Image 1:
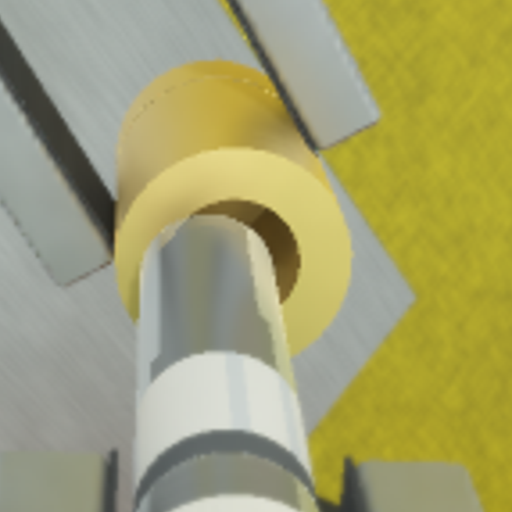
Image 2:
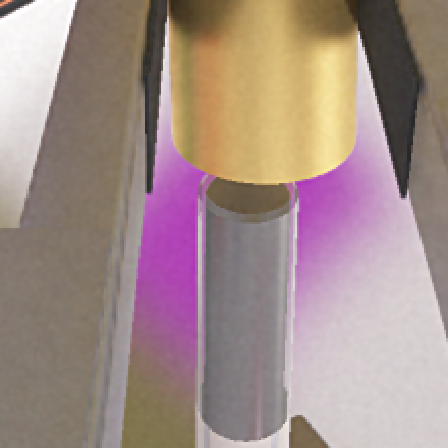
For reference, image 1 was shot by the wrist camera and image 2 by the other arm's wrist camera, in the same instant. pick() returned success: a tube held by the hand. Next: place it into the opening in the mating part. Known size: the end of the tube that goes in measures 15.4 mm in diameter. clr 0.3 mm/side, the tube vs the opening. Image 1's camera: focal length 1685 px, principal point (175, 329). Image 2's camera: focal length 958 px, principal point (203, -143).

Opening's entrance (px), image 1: (233, 263)
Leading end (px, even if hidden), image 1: (206, 274)
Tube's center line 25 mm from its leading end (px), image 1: (213, 361)
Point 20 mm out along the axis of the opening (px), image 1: (245, 322)
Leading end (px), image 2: (248, 185)
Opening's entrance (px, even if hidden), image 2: (263, 130)
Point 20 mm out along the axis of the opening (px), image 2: (264, 243)
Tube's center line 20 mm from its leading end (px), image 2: (245, 295)
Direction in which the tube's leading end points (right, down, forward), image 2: [0.01, -0.96, -0.26]
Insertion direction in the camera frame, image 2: [-0.02, -0.97, -0.25]
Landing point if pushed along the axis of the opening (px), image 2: (247, 141)
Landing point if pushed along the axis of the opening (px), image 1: (203, 253)

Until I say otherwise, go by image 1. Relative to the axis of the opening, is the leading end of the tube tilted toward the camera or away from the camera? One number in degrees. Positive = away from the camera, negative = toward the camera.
-1

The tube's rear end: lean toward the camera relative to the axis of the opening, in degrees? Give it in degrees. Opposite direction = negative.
-1

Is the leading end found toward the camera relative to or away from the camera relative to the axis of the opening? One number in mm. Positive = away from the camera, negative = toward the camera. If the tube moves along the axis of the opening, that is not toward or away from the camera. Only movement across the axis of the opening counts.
-1.8

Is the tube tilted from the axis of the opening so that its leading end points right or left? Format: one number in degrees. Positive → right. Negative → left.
1

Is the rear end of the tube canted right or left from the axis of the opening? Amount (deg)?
Left, 1°

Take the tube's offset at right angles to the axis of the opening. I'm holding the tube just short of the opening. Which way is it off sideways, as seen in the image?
Left.

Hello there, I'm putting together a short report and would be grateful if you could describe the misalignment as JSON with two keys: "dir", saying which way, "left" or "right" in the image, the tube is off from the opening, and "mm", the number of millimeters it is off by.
{"dir": "left", "mm": 3.4}
